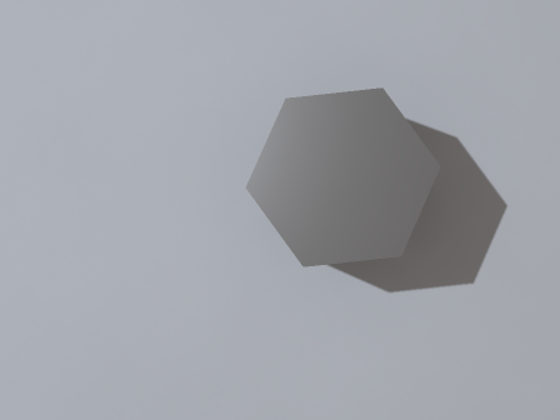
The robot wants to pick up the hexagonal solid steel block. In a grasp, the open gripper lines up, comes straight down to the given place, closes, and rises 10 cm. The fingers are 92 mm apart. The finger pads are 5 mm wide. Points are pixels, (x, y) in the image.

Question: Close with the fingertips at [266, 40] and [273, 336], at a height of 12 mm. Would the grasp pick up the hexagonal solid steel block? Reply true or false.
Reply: false
